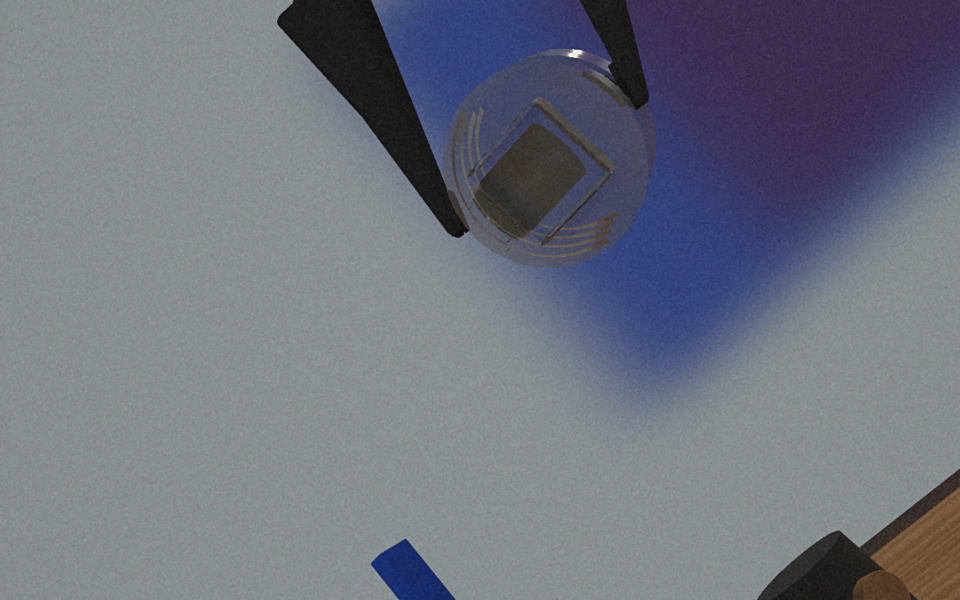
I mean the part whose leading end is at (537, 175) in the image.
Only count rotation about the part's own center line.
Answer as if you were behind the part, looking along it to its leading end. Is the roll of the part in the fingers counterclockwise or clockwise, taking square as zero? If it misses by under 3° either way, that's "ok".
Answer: clockwise
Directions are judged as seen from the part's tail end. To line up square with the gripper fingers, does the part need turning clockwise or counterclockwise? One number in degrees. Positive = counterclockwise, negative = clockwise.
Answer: +11
